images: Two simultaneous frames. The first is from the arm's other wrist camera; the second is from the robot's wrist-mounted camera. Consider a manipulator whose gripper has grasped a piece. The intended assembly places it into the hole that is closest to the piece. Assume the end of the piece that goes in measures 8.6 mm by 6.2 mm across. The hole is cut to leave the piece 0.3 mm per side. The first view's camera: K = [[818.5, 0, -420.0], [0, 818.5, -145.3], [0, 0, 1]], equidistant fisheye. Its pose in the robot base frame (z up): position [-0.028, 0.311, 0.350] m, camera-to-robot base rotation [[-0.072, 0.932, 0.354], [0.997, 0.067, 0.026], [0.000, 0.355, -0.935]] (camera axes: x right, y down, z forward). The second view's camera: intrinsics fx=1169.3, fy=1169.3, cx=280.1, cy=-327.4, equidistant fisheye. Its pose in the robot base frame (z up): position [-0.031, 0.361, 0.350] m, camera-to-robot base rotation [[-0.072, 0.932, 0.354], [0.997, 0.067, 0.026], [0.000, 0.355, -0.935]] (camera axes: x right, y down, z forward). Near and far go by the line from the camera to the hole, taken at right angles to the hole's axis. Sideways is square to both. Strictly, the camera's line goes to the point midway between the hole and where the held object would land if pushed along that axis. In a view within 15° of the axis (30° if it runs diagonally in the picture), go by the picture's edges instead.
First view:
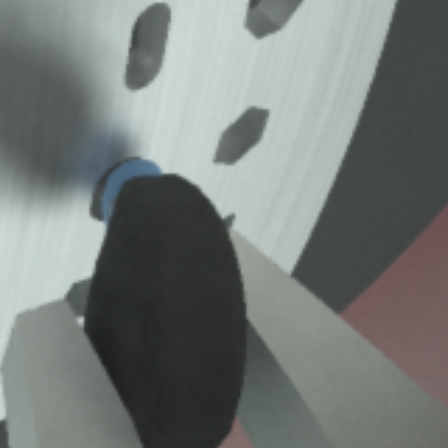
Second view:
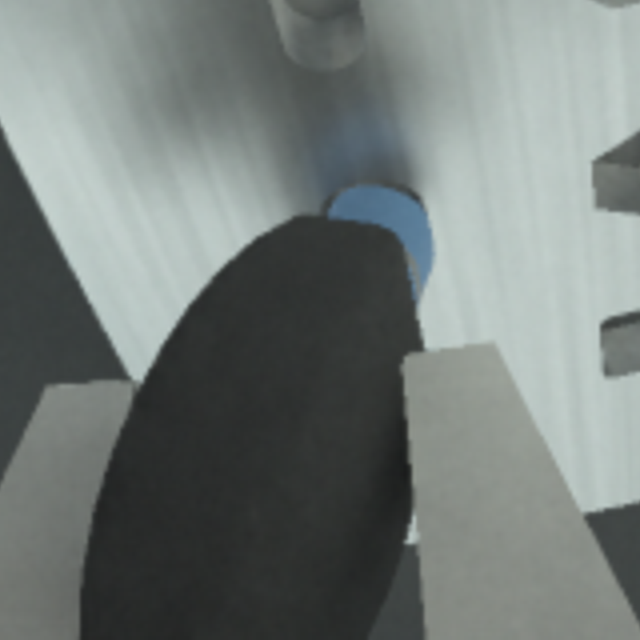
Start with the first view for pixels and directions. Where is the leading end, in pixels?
(131,186)
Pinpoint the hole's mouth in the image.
(118,189)
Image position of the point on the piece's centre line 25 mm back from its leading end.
(162,395)
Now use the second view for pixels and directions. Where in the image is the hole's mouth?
(375,228)
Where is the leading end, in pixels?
(385,228)
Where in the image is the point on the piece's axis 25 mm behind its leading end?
(236,587)
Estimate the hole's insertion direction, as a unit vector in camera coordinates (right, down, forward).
[0.00, -0.36, 0.93]
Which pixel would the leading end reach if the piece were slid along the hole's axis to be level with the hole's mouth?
(384,214)
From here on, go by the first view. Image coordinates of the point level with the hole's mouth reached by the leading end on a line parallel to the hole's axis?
(125,179)
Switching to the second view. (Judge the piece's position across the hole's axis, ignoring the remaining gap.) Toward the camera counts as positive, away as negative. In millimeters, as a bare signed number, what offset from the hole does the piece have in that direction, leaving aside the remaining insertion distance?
1
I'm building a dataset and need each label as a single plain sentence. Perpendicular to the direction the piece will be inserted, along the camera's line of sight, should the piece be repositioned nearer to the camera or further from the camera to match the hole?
It should be repositioned further from the camera.
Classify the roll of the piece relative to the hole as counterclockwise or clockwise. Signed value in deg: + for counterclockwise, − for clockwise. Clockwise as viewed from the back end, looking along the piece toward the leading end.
-2
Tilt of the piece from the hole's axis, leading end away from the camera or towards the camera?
towards
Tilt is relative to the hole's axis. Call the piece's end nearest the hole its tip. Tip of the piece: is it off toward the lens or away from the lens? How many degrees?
Toward the lens, 3°
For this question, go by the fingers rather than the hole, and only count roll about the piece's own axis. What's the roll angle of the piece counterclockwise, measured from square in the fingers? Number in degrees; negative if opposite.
0
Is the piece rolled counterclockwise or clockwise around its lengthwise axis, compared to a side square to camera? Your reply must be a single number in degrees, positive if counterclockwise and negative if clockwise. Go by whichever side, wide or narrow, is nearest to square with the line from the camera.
+20
